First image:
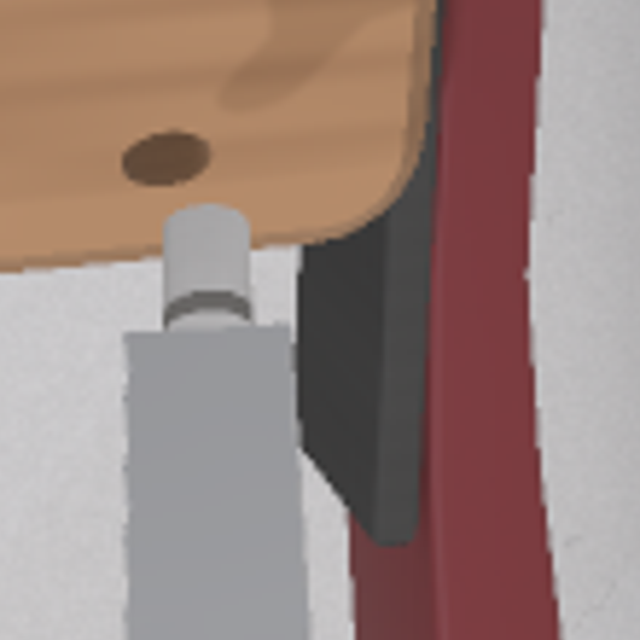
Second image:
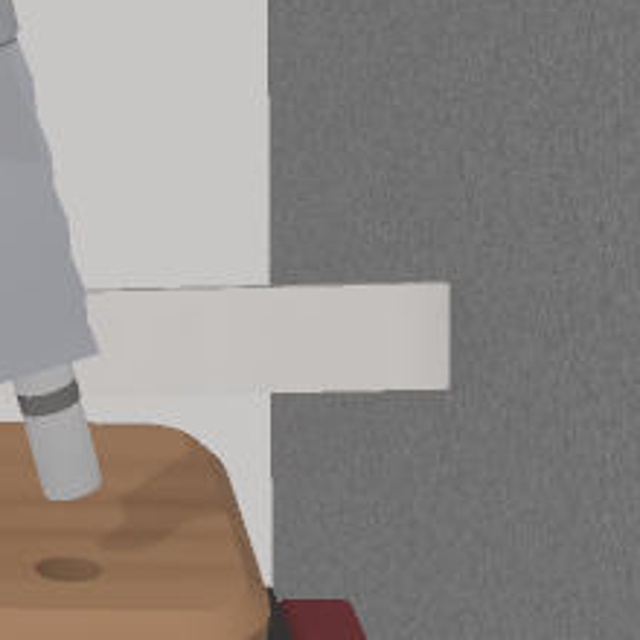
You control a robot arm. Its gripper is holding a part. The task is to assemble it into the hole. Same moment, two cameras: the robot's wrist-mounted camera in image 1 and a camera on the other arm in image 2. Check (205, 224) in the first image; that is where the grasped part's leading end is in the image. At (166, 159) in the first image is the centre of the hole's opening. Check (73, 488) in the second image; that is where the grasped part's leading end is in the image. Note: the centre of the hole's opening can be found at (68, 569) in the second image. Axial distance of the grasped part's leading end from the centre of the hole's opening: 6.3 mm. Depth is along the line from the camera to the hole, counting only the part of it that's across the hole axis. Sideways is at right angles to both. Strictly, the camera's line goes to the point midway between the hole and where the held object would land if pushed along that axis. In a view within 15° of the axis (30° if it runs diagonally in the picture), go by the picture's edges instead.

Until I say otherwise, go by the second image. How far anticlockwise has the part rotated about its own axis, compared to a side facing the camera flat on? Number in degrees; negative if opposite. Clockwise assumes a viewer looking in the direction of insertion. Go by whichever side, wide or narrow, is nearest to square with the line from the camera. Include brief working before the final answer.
Across its leading end, its midline runs from (45, 496) to (101, 479)
Square to the camera, that would run from (44, 495) to (101, 481)
So it's rolled about 5° anticlockwise
Answer: 5
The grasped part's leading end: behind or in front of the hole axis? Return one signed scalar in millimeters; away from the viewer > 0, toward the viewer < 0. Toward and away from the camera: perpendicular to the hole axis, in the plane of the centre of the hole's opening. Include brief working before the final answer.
The second image: leading end at (73, 488), hole at (68, 569)
The first image: leading end at (205, 224), hole at (166, 159)
Let g be the gap along the axis, d the offset away from the second image's camera, and s the offset to the right in the second image
s ≈ -0.1 mm
In the second image it looks 5.0 mm out along the axis: 0.82 g + 0.58 d = 5.0
In the first image it looks 3.3 mm out along the axis: 0.52 g - 0.63 d + 0.58 s = 3.3
Solving: g = 6.2 mm, d = -0.2 mm
Answer: -0.2
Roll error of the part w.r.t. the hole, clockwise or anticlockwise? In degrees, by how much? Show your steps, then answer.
Across its leading end, its midline runs from (45, 496) to (101, 479)
Matched to the hole, that would run from (44, 494) to (102, 481)
So it's rolled about 7° anticlockwise
Answer: 7° anticlockwise
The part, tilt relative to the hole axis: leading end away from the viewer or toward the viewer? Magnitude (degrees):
8° away
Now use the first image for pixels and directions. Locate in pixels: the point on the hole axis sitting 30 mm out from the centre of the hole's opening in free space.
(394, 490)
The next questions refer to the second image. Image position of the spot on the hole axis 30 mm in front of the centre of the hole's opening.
(105, 142)
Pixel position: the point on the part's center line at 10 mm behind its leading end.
(40, 363)
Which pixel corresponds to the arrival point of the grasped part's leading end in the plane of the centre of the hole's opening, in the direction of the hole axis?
(66, 570)
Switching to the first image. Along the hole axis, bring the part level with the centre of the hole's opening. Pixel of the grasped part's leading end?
(163, 163)
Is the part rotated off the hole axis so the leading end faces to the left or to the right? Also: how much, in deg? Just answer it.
17° right
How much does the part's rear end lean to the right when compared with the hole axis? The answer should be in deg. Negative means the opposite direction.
-17
